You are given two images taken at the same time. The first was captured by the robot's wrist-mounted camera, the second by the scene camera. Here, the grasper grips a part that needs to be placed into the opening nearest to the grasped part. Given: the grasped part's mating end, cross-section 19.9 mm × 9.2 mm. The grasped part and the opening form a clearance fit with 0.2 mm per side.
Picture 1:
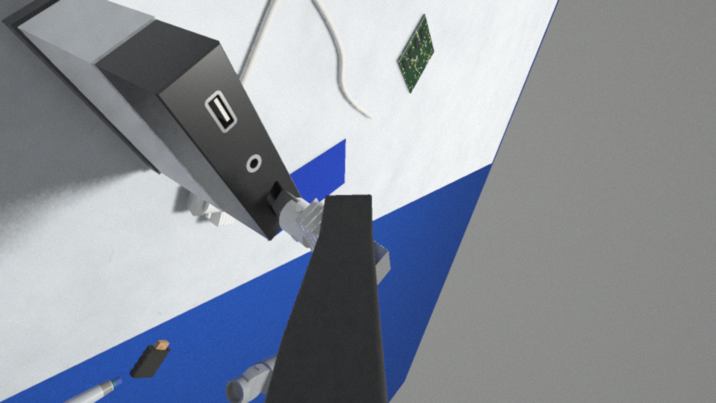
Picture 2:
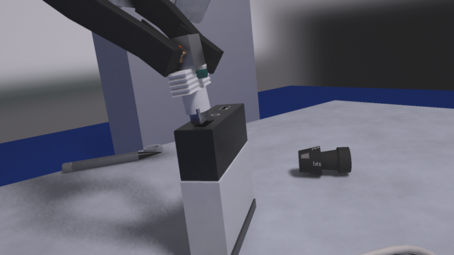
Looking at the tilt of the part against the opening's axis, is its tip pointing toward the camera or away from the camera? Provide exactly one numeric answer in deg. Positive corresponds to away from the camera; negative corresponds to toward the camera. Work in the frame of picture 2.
1
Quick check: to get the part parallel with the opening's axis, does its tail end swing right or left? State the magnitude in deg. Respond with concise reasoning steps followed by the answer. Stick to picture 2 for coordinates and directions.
Tip at (200, 120)
50 mm back along its center line: (182, 45)
If it were straight, that would be at (190, 44)
The difference has a component of 8.2 px left
At about 1.59 px/mm, that's 8.2 / 1.59 = 5.2 mm
Its tail end leans asin(5.2 / 50) = 6° that way, so its tip points right
Answer: right, 6°
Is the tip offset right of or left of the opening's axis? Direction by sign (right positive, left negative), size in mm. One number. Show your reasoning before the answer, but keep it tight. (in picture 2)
Tip at (200, 120), opening at (202, 123)
Gap along the axis ≈ 2.4 mm
Pushed straight in, it lands at (201, 124)
Its miss has a component of 1.9 px left
Scale that way ≈ 1.49 px/mm
Offset = 1.9 / 1.49 = 1.3 mm
Answer: -1.3
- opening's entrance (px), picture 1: (277, 201)
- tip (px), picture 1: (282, 206)
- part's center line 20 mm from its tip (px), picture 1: (313, 229)
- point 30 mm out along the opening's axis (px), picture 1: (328, 229)
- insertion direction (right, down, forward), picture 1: [-0.81, -0.40, 0.43]
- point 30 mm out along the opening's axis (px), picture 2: (197, 79)
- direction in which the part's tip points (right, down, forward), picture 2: [0.21, 0.95, 0.25]
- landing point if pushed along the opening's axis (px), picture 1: (278, 204)
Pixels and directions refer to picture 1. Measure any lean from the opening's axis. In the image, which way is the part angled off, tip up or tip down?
Tip up
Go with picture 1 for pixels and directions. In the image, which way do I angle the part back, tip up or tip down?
Tip down
